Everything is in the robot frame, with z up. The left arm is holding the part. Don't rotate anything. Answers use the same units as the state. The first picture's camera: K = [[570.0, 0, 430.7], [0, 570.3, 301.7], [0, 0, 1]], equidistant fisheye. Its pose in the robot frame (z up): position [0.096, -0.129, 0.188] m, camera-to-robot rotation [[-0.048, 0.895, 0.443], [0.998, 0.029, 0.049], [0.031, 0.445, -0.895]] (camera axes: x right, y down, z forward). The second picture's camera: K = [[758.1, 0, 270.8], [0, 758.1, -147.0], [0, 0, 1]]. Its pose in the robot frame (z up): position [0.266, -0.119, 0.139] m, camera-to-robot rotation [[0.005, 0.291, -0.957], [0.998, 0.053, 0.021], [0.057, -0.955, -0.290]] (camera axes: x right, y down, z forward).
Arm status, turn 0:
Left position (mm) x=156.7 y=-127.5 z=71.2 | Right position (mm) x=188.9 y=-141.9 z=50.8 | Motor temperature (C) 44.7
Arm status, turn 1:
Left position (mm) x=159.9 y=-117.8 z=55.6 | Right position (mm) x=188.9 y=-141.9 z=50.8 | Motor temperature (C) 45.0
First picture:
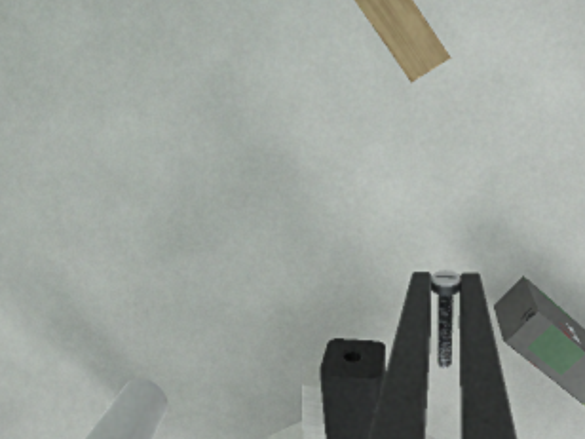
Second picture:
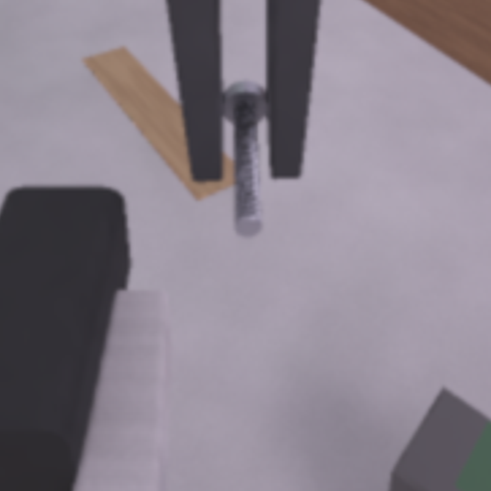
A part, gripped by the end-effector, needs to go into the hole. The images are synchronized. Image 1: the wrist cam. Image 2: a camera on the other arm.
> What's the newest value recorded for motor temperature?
45.0 C
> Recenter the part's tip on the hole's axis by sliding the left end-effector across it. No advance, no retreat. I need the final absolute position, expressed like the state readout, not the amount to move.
x=159.6 y=-143.2 z=52.3
